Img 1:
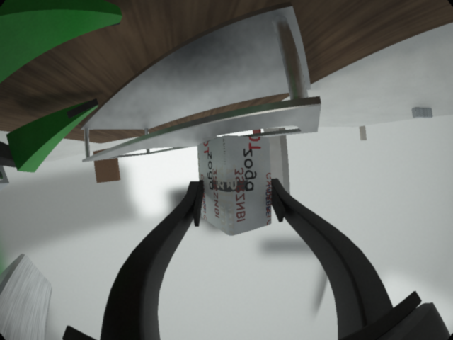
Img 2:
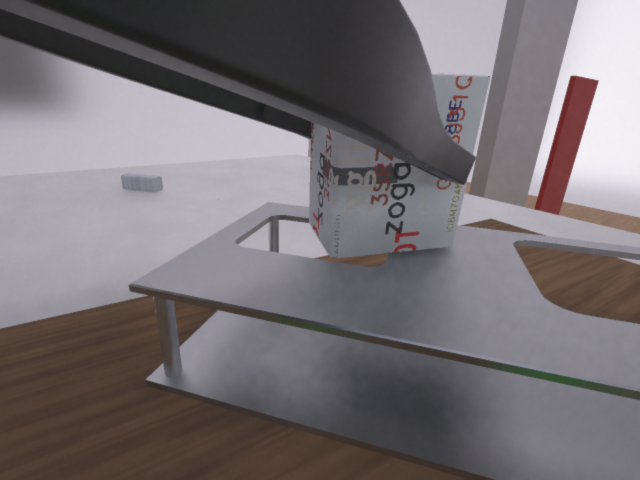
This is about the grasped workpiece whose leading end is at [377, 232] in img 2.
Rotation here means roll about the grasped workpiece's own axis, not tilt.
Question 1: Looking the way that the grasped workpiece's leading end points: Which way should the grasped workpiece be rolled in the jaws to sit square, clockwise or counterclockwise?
counterclockwise
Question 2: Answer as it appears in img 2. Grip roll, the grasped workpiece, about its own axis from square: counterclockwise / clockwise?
clockwise
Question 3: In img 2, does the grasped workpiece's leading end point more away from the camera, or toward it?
away
